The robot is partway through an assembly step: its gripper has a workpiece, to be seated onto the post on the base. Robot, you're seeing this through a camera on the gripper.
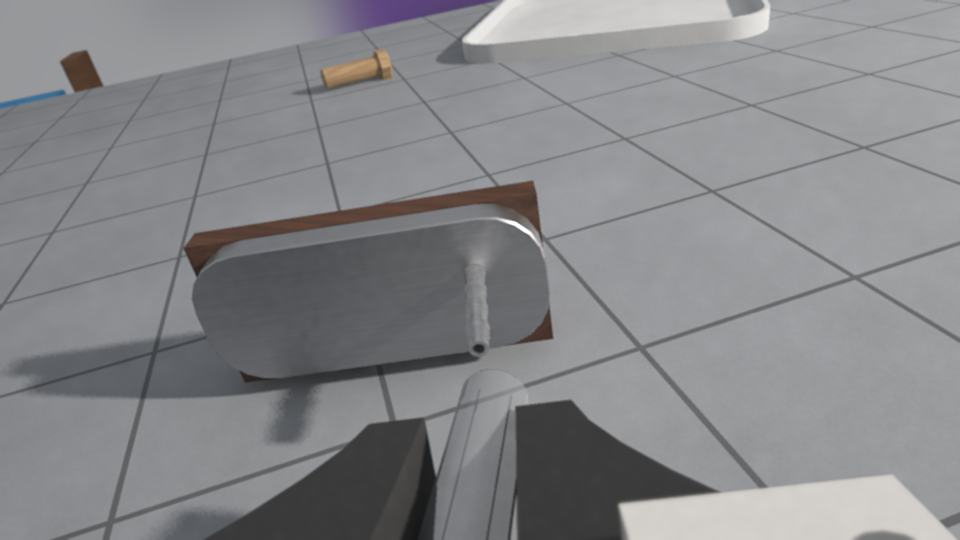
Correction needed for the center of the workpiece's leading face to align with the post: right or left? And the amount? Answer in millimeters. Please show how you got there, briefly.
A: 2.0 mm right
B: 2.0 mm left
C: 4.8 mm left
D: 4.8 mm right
Leading end at [494, 396], post at [478, 348]
Gap along the axis ≈ 17.0 mm
Pushed straight on, it lands at [488, 323]
Its miss has a component of 11.9 px right
Scale that way ≈ 6.06 px/mm
Offset = 11.9 / 6.06 = 2.0 mm
Final answer: B
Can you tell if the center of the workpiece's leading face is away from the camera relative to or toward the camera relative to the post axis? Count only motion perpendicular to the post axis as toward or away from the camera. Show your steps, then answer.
Leading end at [494, 396], post at [478, 348]
Gap along the axis ≈ 17.0 mm
Pushed straight on, it lands at [488, 323]
Its miss has a component of 25.0 px toward the camera
Scale that way ≈ 4.83 px/mm
Offset = 25.0 / 4.83 = 5.2 mm
Final answer: Toward
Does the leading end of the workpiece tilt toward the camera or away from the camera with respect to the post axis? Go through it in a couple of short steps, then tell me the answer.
Leading end at [494, 396]
20 mm back along its center line: [472, 504]
If it were straight, that would be at [504, 520]
The difference has a component of 14.6 px toward the camera
At about 5.86 px/mm, that's 14.6 / 5.86 = 2.5 mm
Its tail end leans asin(2.5 / 20) = 7° that way, so its leading end points away from the camera
Final answer: Away
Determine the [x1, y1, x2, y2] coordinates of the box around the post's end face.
[468, 340, 488, 356]
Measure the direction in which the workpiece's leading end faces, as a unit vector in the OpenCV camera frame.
[0.15, -0.41, 0.90]
